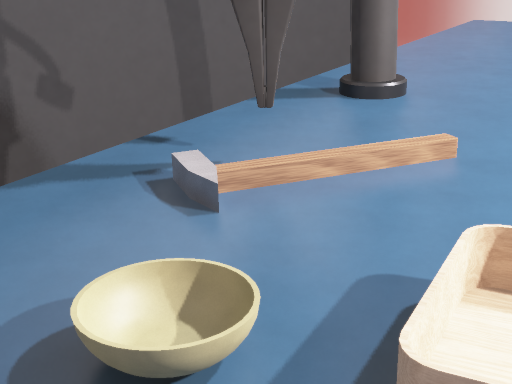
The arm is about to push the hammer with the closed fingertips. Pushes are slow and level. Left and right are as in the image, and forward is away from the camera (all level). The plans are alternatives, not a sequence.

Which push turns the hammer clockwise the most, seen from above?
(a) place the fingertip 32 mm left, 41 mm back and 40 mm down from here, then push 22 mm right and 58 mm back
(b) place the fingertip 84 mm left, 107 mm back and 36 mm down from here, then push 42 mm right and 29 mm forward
(a)

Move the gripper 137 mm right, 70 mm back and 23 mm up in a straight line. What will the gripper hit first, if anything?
Nothing

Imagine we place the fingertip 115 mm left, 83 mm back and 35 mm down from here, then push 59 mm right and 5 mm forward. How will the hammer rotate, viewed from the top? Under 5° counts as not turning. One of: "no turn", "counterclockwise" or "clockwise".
no turn
